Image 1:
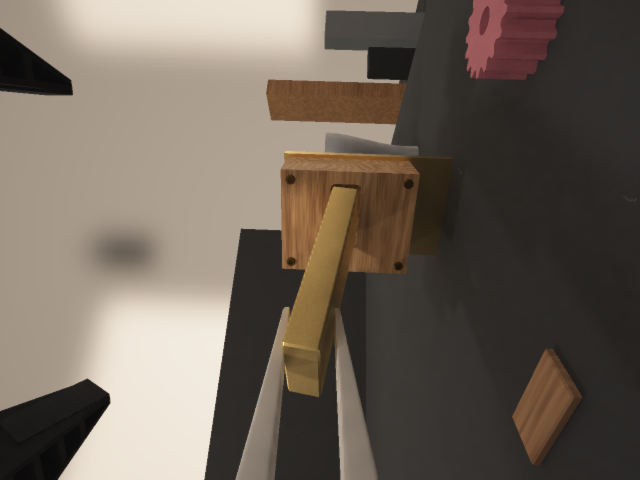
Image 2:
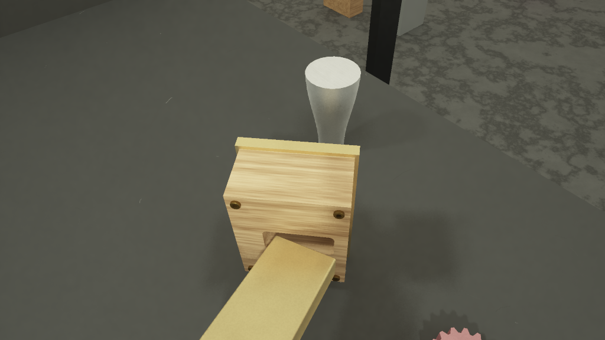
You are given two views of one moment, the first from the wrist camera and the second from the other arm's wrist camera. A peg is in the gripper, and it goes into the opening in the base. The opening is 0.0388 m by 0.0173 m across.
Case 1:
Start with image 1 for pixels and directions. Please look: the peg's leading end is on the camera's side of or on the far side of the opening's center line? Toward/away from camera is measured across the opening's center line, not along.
camera's side
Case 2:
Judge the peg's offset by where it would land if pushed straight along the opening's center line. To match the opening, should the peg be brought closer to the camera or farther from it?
Farther
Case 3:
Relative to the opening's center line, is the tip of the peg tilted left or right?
right
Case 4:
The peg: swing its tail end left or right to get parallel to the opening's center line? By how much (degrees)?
right, 11°
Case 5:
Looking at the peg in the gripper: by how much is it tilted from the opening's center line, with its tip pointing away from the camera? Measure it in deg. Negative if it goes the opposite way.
-18
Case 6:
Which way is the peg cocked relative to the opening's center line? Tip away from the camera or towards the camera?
towards
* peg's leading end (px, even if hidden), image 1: (344, 213)
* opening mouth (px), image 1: (344, 217)
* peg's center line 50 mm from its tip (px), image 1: (327, 279)
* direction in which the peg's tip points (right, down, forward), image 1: [0.21, -0.66, 0.72]
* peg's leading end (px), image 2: (305, 254)
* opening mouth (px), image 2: (298, 243)
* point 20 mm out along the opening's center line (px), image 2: (292, 276)
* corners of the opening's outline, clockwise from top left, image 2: (261, 230), (334, 238), (333, 255), (265, 247)
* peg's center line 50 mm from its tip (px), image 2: (255, 333)
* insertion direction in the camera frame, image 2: [0.14, -0.74, 0.66]
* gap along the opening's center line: 0.64 cm
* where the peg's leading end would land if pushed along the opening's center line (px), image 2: (306, 243)
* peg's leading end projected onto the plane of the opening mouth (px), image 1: (344, 209)
